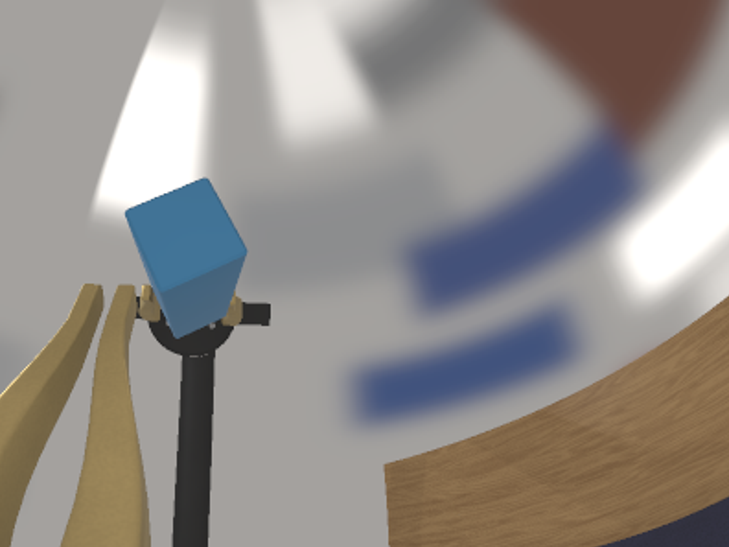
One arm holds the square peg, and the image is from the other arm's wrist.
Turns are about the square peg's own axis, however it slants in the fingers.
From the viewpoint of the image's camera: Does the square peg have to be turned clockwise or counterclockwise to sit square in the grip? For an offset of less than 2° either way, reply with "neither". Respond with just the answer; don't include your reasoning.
clockwise
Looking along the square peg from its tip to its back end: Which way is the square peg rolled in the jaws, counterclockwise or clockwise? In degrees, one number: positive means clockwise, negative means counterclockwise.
-28.5
